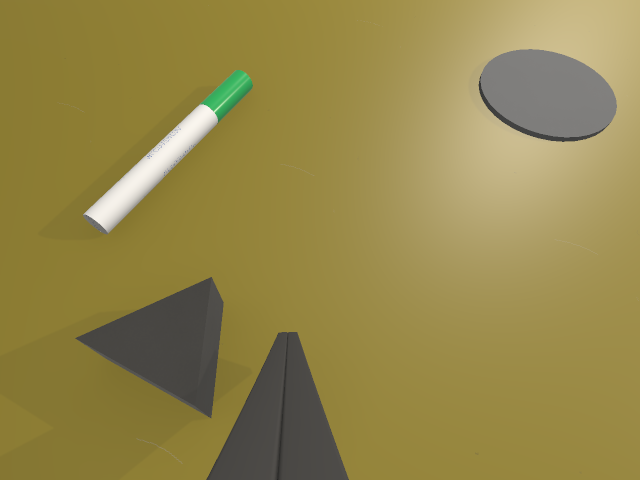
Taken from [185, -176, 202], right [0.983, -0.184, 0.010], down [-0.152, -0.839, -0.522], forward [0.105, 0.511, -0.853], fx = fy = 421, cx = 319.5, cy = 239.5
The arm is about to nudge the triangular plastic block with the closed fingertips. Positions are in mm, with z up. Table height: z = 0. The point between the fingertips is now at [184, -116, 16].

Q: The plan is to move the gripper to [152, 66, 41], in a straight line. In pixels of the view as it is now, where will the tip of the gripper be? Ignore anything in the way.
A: [191, 54]

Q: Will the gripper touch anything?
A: No.

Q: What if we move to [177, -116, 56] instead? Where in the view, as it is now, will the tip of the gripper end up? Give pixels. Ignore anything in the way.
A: [263, 314]
